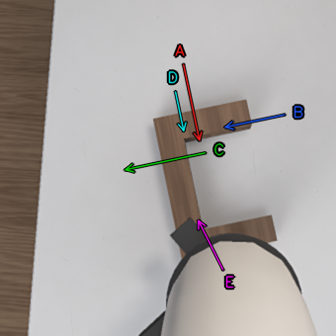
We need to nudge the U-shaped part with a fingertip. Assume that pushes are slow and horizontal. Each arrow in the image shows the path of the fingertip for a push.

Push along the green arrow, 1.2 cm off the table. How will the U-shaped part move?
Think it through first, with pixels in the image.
The push goes from (205, 152) to (125, 169).
In the image, it goes mostly left.
The center of mass is at (203, 182).
The push's line passes above the center of mass.
Pushing left, above the center of mass, turns it counterclockwise.
Answer: It slides, and turns counterclockwise by about 40° (seen from above).
